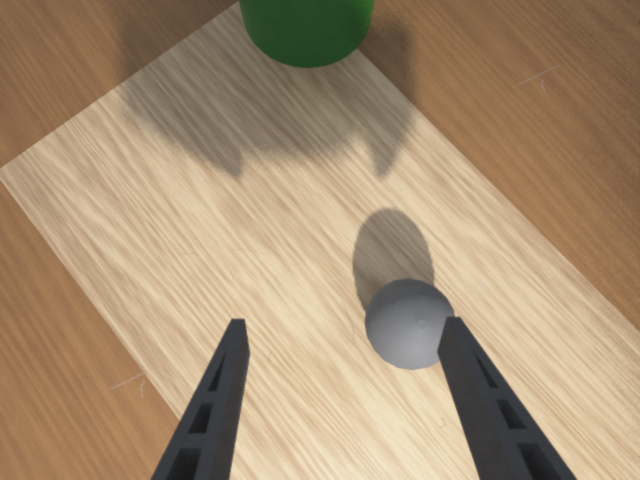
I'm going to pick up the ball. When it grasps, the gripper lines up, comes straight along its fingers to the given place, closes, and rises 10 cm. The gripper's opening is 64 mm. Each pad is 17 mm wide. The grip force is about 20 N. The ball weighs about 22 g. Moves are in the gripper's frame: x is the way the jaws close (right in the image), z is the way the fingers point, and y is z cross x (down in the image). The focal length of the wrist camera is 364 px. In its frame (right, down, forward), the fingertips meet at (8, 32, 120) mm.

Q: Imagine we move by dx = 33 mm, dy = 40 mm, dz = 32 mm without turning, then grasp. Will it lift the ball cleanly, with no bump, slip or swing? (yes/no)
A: yes
